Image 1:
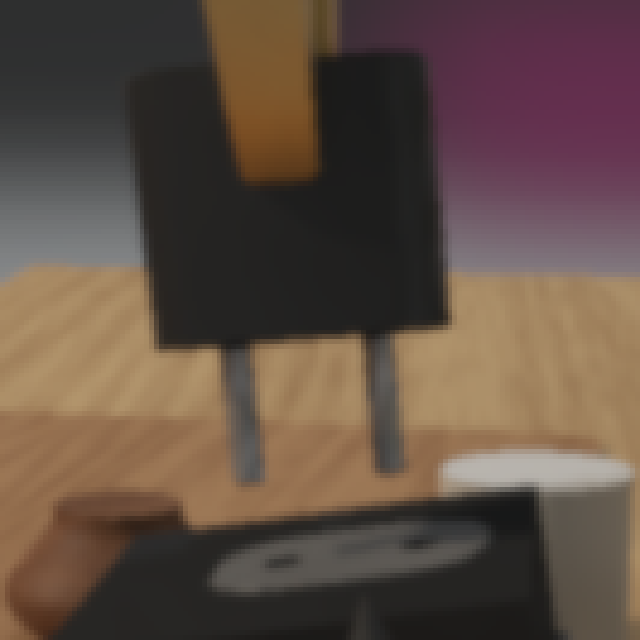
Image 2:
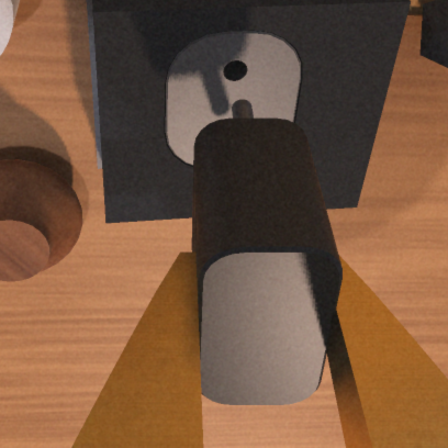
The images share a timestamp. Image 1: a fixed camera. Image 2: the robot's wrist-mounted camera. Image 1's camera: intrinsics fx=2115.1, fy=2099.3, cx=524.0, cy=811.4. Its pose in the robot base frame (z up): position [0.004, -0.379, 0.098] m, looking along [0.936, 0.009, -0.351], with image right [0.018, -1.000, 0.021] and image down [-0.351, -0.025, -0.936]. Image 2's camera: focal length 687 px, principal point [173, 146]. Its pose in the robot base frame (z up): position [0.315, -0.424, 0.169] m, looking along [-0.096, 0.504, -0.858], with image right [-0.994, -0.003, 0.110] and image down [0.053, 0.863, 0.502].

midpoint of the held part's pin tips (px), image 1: [320, 478]
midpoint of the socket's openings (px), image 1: [351, 553]
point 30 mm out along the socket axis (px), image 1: [313, 333]
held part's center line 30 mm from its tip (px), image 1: [296, 250]
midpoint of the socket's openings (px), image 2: [232, 105]
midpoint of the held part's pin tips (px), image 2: [239, 142]
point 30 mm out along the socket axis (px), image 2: [258, 193]
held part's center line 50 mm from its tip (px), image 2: [262, 321]
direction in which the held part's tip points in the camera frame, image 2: [0.00, -0.59, 0.81]
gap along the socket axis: 11 mm
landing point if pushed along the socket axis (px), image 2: [230, 114]
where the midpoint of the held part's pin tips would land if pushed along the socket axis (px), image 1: [333, 555]
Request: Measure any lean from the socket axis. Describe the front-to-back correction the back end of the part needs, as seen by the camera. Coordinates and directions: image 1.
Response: Leaning toward the camera
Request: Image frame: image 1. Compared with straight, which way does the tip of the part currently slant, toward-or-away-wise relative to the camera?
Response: Toward the camera
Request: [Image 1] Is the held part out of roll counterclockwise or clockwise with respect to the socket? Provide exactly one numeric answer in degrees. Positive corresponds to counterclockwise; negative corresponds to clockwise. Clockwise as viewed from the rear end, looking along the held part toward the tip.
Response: 1
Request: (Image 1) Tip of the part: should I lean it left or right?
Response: Right.
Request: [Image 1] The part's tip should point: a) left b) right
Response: b
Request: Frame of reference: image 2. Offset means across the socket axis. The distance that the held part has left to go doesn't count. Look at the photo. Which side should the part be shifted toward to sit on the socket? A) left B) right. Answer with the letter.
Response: B
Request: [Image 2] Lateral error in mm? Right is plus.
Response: -1 mm
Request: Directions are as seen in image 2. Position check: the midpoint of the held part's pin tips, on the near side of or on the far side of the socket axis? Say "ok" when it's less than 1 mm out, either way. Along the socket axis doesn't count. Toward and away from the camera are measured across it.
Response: far side
